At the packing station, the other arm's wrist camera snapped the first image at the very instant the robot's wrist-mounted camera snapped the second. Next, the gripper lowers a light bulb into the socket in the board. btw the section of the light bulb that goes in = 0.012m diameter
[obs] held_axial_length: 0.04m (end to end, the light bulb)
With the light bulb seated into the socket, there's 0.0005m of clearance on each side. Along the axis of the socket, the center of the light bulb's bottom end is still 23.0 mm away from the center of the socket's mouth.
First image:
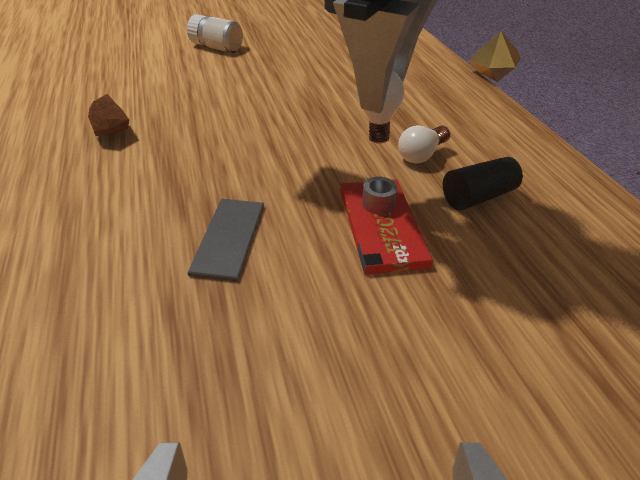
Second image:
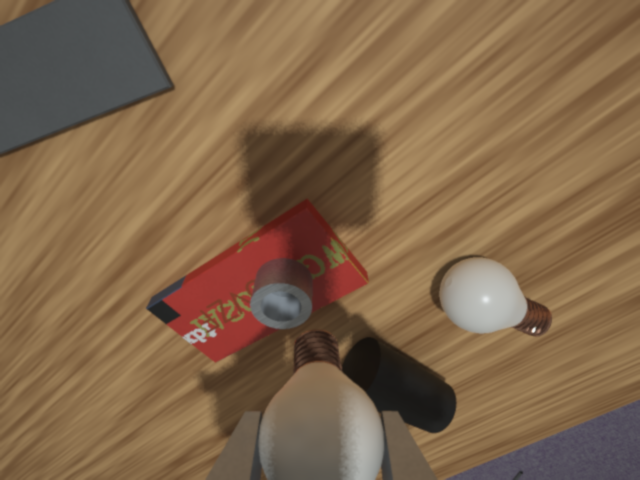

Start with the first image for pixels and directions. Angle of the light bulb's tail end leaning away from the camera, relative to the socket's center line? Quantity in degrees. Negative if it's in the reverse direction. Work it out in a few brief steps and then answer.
If it were straight, the light bulb would be seen about 59° from end-on
It's seen about 64° from end-on
Its tail end leans 64 - 59 = 5° away from the camera, so its leading end points towards the camera
Final answer: 5
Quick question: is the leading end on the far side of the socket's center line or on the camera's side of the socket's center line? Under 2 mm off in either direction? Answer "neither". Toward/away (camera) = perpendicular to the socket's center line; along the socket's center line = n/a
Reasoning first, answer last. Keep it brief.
The first image: leading end at (379, 139), socket at (380, 186)
The second image: leading end at (315, 345), socket at (281, 307)
Let g be the gap along the axis, d the offset away from the first image's camera, and s the offset to the right in the first image
s ≈ -4.1 mm
In the first image it looks 26.4 mm out along the axis: 0.81 g + 0.59 d + 0.01 s = 26.4
In the second image it looks 10.2 mm across the axis (right is positive): 0.9 d + 0.43 s = 10.2
Solving: g = 23.0 mm, d = 13.3 mm
Final answer: Far side
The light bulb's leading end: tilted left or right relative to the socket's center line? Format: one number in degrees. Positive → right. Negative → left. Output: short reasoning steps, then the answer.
Leading end at (379, 139)
10 mm back along its center line: (379, 122)
If it were straight, that would be at (381, 123)
The difference has a component of 1.5 px left
At about 1.81 px/mm, that's 1.5 / 1.81 = 0.8 mm
Its tail end leans asin(0.8 / 10) = 5° that way, so its leading end points right
Final answer: 5
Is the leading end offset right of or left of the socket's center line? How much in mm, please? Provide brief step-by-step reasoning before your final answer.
Leading end at (379, 139), socket at (380, 186)
Gap along the axis ≈ 23.0 mm
Pushed straight in, it lands at (375, 172)
Its miss has a component of 7.0 px left
Scale that way ≈ 1.7 px/mm
Offset = 7.0 / 1.7 = 4.1 mm
Final answer: Left, 4.1 mm
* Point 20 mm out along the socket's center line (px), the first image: (384, 157)
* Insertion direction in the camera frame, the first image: [-0.02, 0.73, 0.68]
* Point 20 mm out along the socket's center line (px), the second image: (275, 356)
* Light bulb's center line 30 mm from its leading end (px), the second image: (322, 452)
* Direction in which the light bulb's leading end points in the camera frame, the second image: [-0.05, -0.47, 0.88]
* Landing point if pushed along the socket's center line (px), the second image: (316, 288)
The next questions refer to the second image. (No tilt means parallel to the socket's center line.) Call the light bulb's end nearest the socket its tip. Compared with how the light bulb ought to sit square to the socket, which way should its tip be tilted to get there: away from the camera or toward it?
Toward it
